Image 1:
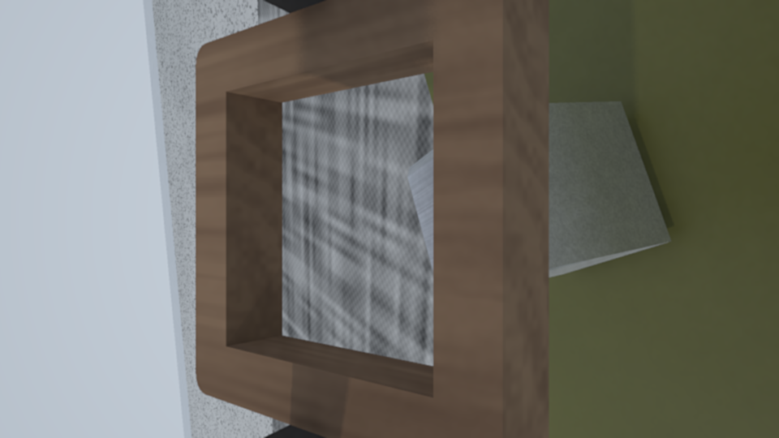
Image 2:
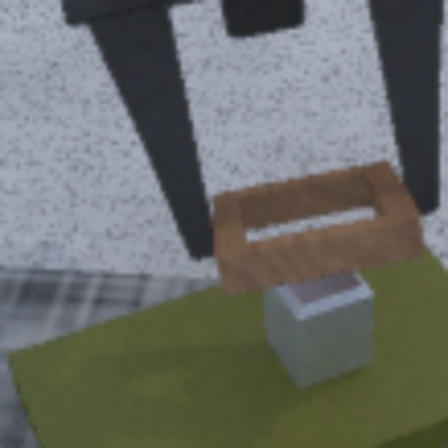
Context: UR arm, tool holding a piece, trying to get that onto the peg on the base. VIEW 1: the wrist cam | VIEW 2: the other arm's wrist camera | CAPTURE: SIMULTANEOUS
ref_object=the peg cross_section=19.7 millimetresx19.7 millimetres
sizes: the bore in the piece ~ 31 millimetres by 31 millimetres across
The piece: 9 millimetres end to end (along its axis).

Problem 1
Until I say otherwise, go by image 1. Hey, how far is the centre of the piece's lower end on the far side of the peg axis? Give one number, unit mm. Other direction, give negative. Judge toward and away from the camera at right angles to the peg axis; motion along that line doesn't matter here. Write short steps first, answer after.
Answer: Image 1: leading end at (368, 218), peg at (453, 213)
Image 2: leading end at (315, 241), peg at (317, 275)
Let g be the gap along the axis, d the offset away from image 1's camera, and s the offset downward in image 1
s ≈ -0.7 mm
In image 1 it looks 9.7 mm out along the axis: 0.81 g + 0.59 d = 9.7
In image 2 it looks 7.8 mm out along the axis: 0.75 g - 0.65 d + 0.14 s = 7.8
Solving: g = 11.3 mm, d = 0.9 mm
Final answer: 0.9
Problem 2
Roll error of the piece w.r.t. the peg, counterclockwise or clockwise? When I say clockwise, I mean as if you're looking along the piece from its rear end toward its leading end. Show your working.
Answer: Across its leading end, its midline runs from (368, 26) to (368, 411)
Matched to the peg, that would run from (326, 48) to (416, 414)
So it's rolled about 18° clockwise
Final answer: Clockwise
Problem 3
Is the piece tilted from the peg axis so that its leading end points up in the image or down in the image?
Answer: Down
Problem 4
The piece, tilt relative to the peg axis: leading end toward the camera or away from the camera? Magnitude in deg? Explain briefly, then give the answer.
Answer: If it were straight, the piece would be seen about 62° from end-on
It's seen about 42° from end-on
Its rear end leans 62 - 42 = 20° toward the camera, so its leading end points away from the camera
Final answer: 20° away
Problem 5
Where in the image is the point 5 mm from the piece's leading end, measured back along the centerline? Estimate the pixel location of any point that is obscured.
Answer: (337, 218)
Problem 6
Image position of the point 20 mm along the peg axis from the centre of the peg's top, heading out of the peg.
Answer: (302, 234)
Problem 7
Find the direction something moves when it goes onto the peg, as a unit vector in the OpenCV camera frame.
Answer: [0.86, -0.12, 0.50]
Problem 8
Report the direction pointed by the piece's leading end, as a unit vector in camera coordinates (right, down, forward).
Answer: [0.65, 0.00, 0.76]
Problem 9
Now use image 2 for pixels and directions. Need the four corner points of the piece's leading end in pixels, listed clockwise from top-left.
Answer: (217, 227), (394, 192), (428, 256), (222, 297)
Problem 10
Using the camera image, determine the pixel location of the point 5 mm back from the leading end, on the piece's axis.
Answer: (311, 220)
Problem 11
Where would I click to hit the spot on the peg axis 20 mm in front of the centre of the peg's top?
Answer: (317, 208)
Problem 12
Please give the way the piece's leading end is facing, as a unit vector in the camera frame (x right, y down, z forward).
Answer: [0.19, 0.90, 0.40]
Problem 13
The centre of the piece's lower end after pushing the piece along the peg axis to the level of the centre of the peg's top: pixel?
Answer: (315, 278)
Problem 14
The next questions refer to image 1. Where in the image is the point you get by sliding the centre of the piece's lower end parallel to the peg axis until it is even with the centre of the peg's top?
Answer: (448, 208)
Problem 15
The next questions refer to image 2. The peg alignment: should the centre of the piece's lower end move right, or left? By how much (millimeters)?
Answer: 0.5 mm right
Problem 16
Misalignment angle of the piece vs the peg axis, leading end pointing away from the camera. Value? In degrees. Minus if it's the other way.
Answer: -19
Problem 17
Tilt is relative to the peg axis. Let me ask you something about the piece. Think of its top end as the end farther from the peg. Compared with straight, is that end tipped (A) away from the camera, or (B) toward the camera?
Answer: A
